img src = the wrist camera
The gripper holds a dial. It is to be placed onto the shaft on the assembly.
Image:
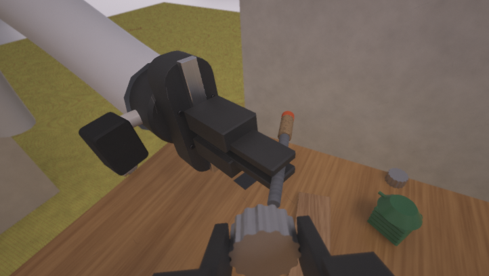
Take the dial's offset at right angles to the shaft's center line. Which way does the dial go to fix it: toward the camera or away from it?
Away from the camera, 3.7 mm.

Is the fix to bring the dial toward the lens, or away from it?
Away from the lens, 3.7 mm.

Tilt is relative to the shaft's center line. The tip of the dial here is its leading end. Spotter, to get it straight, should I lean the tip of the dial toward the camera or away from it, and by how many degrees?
Toward the camera, 16°

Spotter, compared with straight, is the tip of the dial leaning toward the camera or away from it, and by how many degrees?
Away from the camera, 16°

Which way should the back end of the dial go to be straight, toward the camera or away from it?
Away from the camera, by 16°.

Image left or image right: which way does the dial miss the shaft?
Image left

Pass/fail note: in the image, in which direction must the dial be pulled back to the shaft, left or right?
Right

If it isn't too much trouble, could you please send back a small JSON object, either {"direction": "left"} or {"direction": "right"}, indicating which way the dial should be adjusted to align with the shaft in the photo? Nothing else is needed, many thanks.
{"direction": "right"}

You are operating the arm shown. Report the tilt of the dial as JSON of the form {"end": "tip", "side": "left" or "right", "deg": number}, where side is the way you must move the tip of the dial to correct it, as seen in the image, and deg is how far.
{"end": "tip", "side": "right", "deg": 11}

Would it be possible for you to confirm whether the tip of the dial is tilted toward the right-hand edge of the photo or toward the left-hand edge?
It is tilted toward the left-hand edge.
